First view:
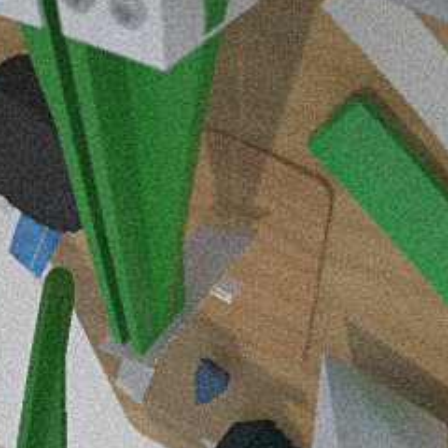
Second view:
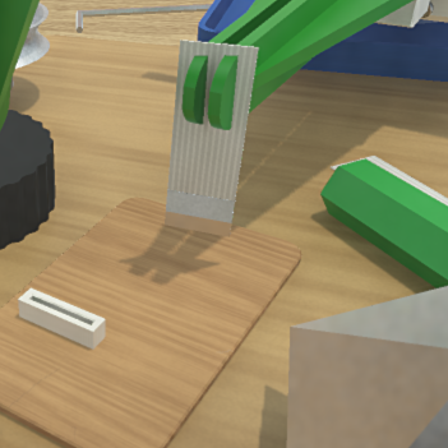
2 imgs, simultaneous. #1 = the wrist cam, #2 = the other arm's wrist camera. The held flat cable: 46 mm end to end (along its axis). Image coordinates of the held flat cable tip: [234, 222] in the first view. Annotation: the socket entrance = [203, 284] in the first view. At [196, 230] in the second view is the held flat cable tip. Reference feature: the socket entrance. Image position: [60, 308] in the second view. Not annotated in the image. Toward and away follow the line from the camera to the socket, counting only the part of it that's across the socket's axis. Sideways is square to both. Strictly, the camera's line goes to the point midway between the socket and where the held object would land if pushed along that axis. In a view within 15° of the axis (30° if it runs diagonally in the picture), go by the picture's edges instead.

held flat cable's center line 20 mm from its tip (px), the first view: [188, 276]
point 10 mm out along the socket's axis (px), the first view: [183, 307]
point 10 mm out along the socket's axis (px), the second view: [59, 271]
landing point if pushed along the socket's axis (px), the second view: [195, 240]
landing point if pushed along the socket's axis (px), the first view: [240, 215]
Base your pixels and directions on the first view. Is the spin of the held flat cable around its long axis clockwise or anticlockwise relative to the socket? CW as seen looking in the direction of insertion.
anticlockwise
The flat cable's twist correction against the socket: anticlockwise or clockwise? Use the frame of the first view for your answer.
The twist correction is clockwise.
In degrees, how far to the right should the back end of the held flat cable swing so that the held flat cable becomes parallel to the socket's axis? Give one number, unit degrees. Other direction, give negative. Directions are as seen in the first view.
-2
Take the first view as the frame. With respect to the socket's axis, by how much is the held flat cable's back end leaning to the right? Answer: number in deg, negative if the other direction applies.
2
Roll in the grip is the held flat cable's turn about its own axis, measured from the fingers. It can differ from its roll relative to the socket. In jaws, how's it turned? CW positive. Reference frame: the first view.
-14°
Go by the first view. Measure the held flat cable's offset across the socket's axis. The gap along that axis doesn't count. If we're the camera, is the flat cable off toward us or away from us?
toward us
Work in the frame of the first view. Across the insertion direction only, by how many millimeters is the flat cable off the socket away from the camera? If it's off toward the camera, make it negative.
-40.1 mm
